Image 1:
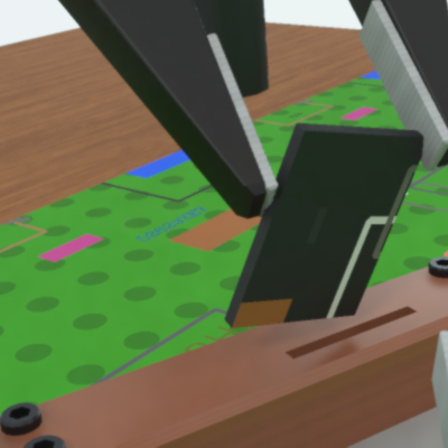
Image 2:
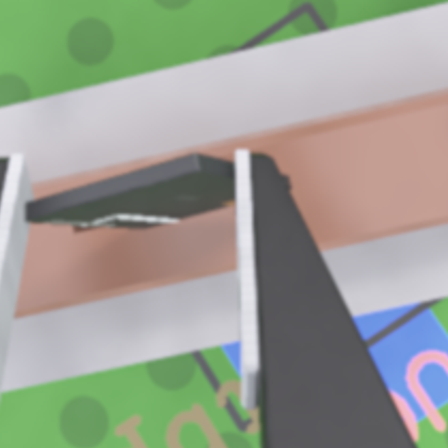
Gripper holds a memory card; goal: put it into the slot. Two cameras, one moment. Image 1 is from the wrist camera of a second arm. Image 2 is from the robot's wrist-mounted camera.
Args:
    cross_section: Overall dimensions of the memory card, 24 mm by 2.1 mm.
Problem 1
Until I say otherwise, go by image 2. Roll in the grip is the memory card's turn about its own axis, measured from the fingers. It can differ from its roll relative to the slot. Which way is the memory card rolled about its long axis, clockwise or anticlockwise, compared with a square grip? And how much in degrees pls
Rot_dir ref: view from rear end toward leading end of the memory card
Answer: Anticlockwise, 11 deg
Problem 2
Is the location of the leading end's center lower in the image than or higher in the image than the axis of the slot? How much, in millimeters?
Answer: Higher, 1.8 mm
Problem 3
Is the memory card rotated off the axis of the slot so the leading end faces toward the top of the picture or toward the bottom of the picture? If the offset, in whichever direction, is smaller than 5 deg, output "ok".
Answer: Down
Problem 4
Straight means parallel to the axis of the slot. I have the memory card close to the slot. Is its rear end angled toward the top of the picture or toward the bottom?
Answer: Top
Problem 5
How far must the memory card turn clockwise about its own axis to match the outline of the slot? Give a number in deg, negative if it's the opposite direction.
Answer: 2
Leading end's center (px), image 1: [292, 318]
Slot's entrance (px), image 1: [353, 331]
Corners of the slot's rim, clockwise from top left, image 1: [284, 352], [407, 306], [417, 311], [293, 358]
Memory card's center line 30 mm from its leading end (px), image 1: [361, 142]
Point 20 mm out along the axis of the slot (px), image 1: [349, 212]
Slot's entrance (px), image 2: [148, 208]
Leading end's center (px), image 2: [215, 203]
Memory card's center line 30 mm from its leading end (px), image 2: [112, 189]
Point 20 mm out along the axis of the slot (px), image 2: [123, 233]
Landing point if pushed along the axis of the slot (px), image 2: [218, 197]
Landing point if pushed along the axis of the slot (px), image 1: [293, 351]
